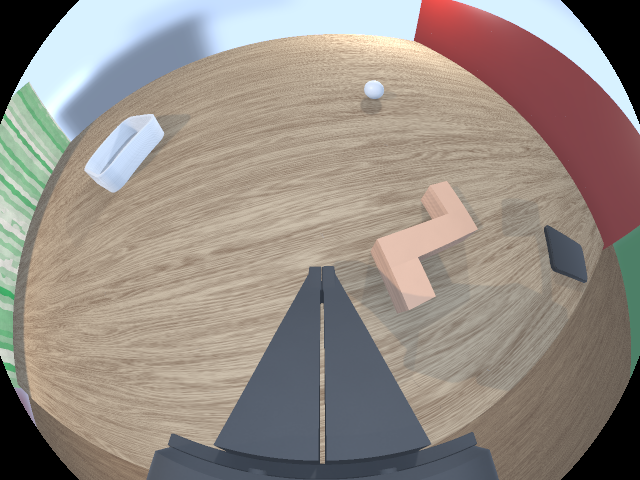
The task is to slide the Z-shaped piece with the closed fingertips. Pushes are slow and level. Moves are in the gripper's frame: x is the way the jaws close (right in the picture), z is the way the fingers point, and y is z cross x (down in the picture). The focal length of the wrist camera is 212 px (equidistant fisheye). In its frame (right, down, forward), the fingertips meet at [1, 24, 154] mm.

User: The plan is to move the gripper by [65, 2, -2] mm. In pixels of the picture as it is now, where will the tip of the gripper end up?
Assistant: [406, 274]

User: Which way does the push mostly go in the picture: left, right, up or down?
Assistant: right

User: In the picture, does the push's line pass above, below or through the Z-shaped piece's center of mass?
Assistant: Below it

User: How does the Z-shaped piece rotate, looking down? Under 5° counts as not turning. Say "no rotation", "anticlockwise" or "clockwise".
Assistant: anticlockwise
